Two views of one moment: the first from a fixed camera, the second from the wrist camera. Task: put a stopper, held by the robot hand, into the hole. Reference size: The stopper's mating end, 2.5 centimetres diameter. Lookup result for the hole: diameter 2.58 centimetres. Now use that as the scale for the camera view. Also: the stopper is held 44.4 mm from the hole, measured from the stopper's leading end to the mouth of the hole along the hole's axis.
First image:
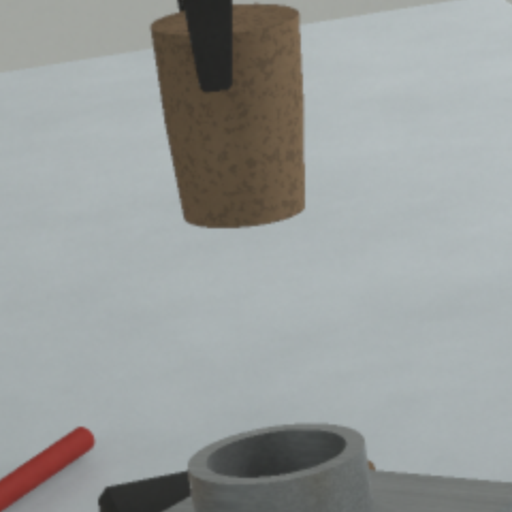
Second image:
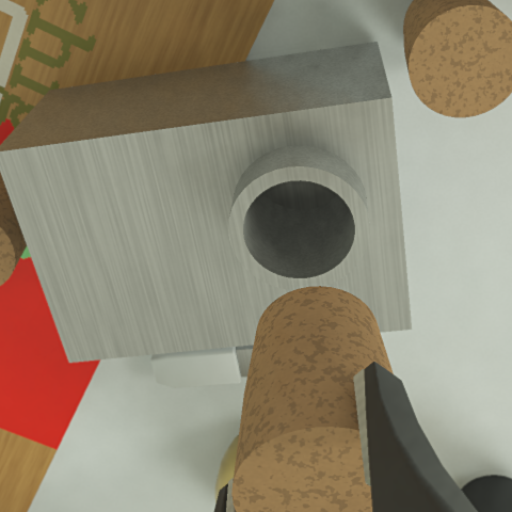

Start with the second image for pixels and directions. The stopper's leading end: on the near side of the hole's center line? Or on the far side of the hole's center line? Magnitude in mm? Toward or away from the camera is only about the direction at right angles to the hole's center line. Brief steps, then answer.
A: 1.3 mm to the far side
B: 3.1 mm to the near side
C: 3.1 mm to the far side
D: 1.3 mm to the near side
The second image: leading end at (317, 336), hole at (298, 231)
The first image: leading end at (244, 212), hole at (276, 453)
Let g be the gap along the axis, d the offset away from the second image's camera, and s the offset to the right in the second image
s ≈ 4.0 mm
In the second image it looks 18.6 mm out along the axis: 0.48 g + 0.87 d - 0.02 s = 18.6
In the first image it looks 43.8 mm out along the axis: 0.95 g - 0.23 d + 0.21 s = 43.8
Solving: g = 44.5 mm, d = -3.1 mm
Final answer: B
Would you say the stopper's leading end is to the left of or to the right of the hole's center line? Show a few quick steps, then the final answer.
Leading end at (317, 336), hole at (298, 231)
Gap along the axis ≈ 44.4 mm
Pushed straight in, it lands at (316, 219)
Its miss has a component of 17.4 px right
Scale that way ≈ 4.38 px/mm
Offset = 17.4 / 4.38 = 4.0 mm
Final answer: right
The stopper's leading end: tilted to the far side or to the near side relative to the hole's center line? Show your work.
Leading end at (317, 336)
30 mm back along its center line: (324, 465)
If it were straight, that would be at (318, 460)
The difference has a component of 4.5 px to the far side
At about 5.0 px/mm, that's 4.5 / 5.0 = 0.9 mm
Its tail end leans asin(0.9 / 30) = 2° that way, so its leading end points to the near side
Final answer: near side
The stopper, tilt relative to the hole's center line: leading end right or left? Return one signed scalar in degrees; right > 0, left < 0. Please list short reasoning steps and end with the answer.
Leading end at (317, 336)
30 mm back along its center line: (324, 465)
If it were straight, that would be at (318, 460)
The difference has a component of 6.7 px right
At about 6.91 px/mm, that's 6.7 / 6.91 = 1.0 mm
Its tail end leans asin(1.0 / 30) = 2° that way, so its leading end points left
Final answer: -2
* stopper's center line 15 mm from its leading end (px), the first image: (236, 131)
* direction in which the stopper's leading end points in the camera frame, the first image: [0.07, 0.96, 0.27]
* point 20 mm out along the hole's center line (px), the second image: (297, 277)
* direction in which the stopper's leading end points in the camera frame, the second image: [0.03, -0.53, 0.85]
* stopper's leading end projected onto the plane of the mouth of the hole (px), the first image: (278, 444)
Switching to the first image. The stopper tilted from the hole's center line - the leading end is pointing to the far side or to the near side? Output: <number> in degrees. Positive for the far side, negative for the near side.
0
